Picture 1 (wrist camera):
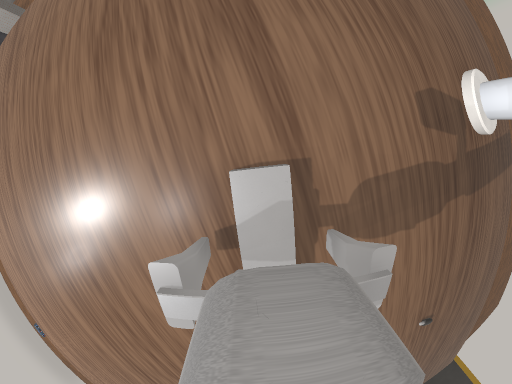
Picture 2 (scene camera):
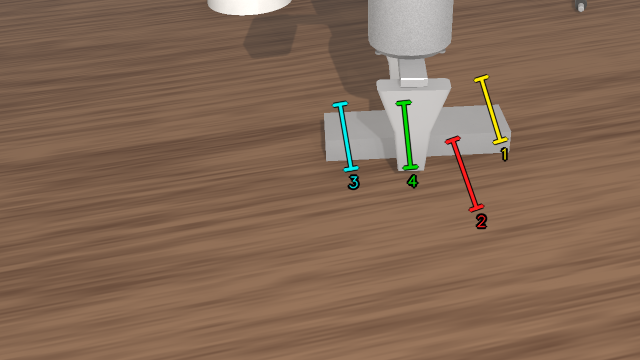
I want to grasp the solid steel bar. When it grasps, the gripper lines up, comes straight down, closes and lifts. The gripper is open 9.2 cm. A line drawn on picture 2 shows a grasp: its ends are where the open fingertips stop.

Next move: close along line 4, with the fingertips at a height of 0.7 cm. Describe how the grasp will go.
It's held firmly, and lifts cleanly.
